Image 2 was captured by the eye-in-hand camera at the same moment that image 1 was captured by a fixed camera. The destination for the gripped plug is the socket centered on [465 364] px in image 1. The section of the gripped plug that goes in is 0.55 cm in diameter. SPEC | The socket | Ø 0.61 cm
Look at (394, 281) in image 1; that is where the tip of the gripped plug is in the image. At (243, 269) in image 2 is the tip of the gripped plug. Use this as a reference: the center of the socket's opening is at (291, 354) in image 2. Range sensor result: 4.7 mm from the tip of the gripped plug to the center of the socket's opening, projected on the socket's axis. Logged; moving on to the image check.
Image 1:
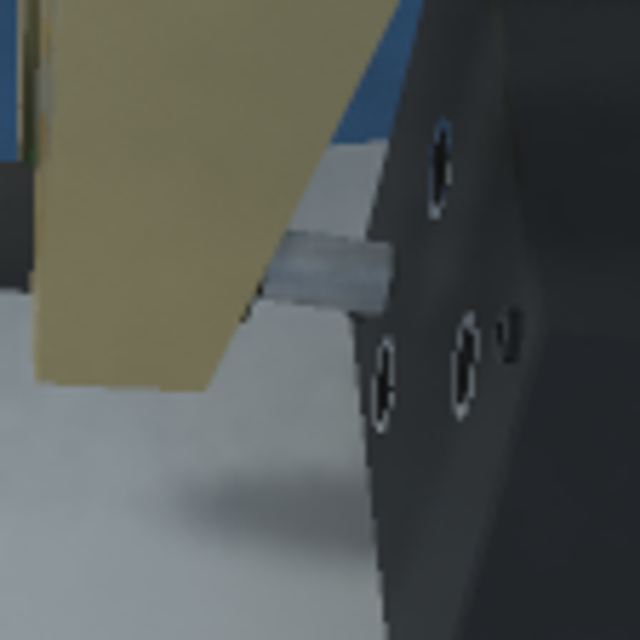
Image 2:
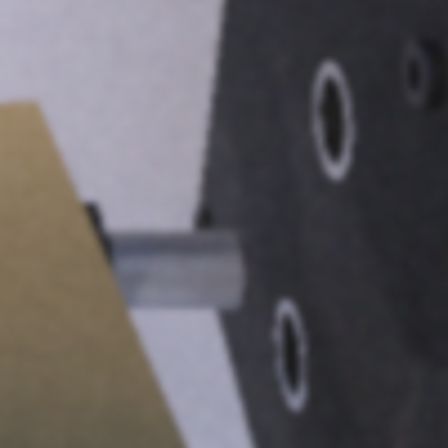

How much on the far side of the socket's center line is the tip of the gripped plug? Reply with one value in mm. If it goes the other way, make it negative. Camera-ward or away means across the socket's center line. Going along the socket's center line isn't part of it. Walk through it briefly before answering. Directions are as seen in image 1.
Image 1: tip at (394, 281), socket at (465, 364)
Image 2: tip at (243, 269), socket at (291, 354)
Let g be the gap along the axis, d the offset away from image 1's camera, and s the offset downward in image 1
s ≈ -5.7 mm
In image 1 it looks 5.9 mm out along the axis: 0.98 g + 0.2 d = 5.9
In image 2 it looks -5.9 mm across the axis (down is positive): -0.99 d - 0.14 s = -5.9
Solving: g = 4.6 mm, d = 6.8 mm
Answer: 6.8
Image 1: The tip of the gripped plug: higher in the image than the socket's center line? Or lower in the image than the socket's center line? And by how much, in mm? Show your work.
Tip at (394, 281), socket at (465, 364)
Gap along the axis ≈ 4.7 mm
Pushed straight in, it lands at (455, 286)
Its miss has a component of 76.7 px up in the image
Scale that way ≈ 13.37 px/mm
Offset = 76.7 / 13.37 = 5.7 mm
Answer: 5.7 mm higher
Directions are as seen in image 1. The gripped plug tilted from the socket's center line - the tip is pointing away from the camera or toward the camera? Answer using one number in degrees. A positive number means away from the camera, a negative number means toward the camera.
-1
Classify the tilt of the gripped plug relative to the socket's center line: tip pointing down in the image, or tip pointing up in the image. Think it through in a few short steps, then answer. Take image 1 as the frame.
Tip at (394, 281)
20 mm back along its center line: (136, 244)
If it were straight, that would be at (135, 258)
The difference has a component of 13.6 px up in the image
At about 13.35 px/mm, that's 13.6 / 13.35 = 1.0 mm
Its rear end leans asin(1.0 / 20) = 3° that way, so its tip points down in the image
Answer: Down
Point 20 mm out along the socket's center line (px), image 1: (202, 341)
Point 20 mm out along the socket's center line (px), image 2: (30, 361)
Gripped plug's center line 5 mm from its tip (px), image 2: (176, 269)
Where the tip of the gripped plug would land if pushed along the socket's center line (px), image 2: (306, 267)
